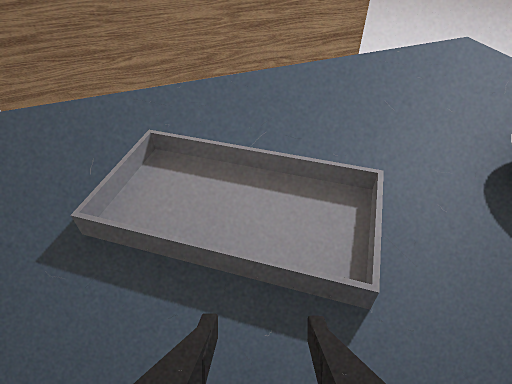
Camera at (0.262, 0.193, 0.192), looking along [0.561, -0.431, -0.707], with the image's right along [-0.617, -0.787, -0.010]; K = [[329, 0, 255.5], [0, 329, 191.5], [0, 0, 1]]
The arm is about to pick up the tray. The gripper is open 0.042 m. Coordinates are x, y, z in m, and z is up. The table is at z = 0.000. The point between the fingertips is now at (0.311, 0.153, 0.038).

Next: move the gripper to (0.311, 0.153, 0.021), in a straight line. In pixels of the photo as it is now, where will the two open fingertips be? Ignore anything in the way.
(221, 340) and (303, 342)

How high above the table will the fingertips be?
0.021 m

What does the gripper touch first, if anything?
Nothing
